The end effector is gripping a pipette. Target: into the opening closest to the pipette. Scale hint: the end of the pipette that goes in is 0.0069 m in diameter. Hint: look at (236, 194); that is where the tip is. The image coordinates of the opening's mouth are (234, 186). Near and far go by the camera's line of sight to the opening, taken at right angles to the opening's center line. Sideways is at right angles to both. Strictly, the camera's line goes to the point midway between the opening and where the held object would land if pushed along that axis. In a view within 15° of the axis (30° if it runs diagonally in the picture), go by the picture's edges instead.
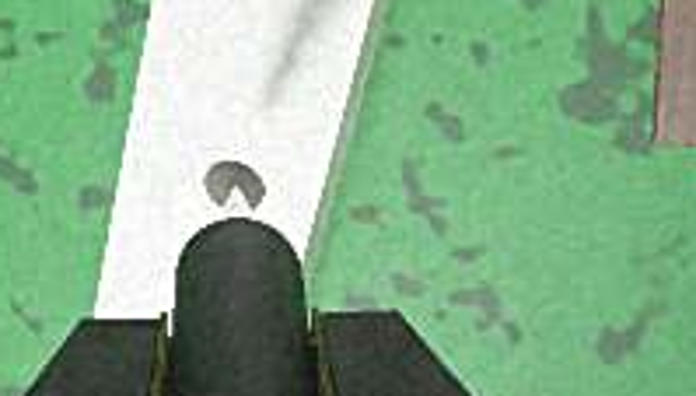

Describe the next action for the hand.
Tilt the pipette's tail end 10 degrees left and 19 degrees farther from the camera, pivoting on its tip. Move the pipette 0.6 mm left and 4.5 mm farther from the camera. Then push it straight in.

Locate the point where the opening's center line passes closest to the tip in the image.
(216, 219)

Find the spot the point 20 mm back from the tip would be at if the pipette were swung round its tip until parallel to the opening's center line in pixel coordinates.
(176, 302)
